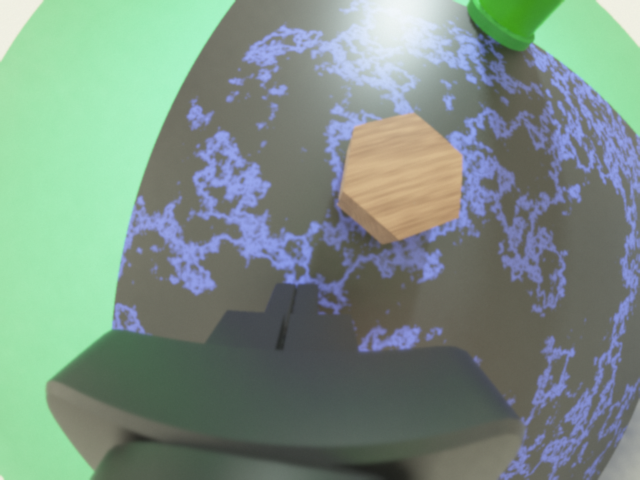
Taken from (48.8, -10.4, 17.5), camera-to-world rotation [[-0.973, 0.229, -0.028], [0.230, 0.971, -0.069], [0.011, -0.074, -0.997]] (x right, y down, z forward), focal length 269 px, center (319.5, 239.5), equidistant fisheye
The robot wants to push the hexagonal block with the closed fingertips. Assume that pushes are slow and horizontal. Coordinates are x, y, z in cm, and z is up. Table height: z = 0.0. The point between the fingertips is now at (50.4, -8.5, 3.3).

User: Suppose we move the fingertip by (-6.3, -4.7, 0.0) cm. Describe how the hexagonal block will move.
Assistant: It slides along with almost no turn.
